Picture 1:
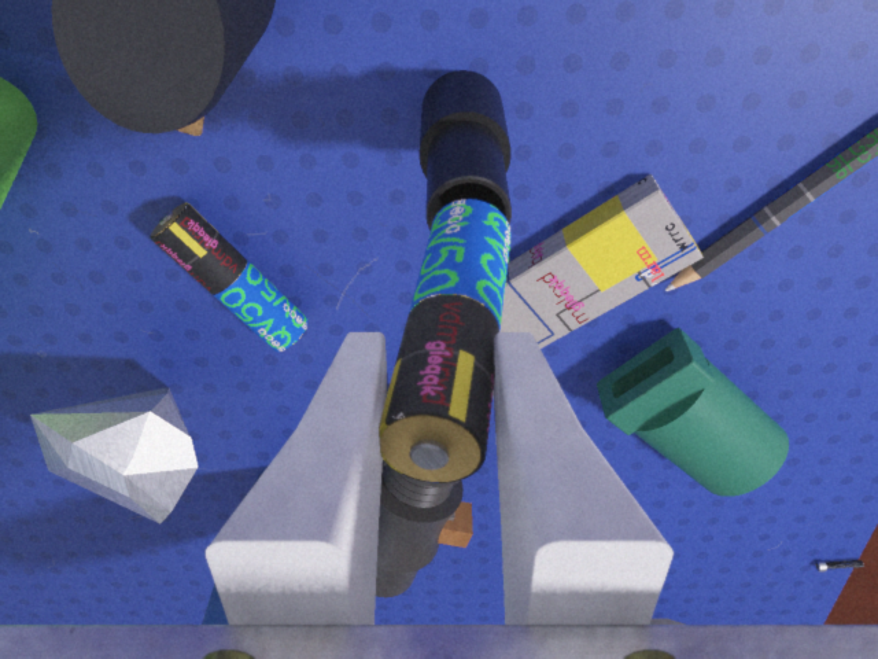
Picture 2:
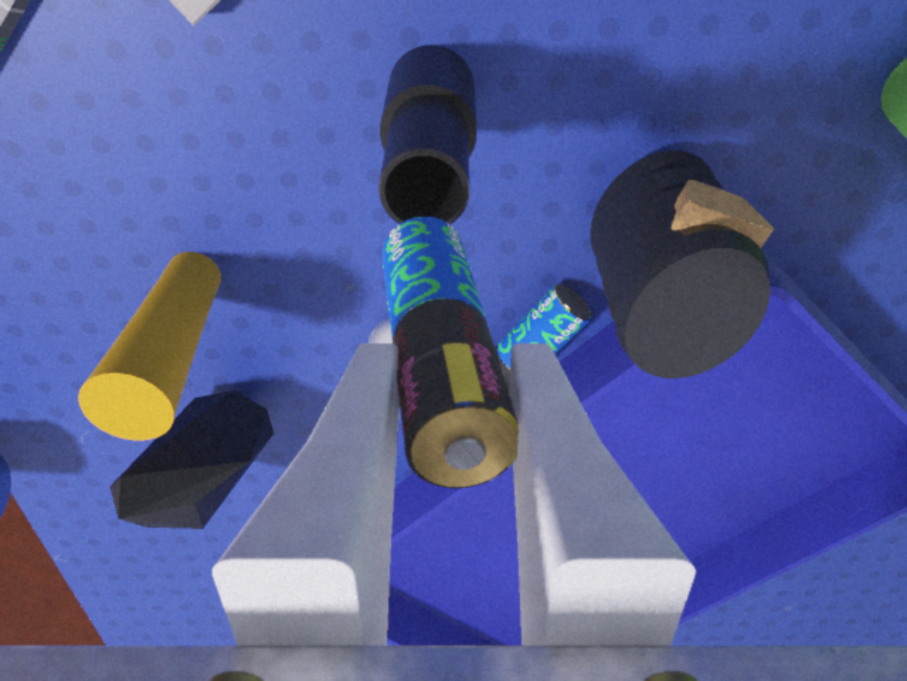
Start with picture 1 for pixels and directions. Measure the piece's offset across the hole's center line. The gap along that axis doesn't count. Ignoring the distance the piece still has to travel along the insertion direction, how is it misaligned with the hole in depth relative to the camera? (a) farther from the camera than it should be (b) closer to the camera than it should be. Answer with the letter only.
b

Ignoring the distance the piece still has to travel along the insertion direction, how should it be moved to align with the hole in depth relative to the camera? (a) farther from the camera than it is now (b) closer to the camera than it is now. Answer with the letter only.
a

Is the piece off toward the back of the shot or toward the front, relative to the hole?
Toward the front

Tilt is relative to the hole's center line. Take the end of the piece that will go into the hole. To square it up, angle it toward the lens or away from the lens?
Away from the lens

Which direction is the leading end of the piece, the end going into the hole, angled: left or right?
right

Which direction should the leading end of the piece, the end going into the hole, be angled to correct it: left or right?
left
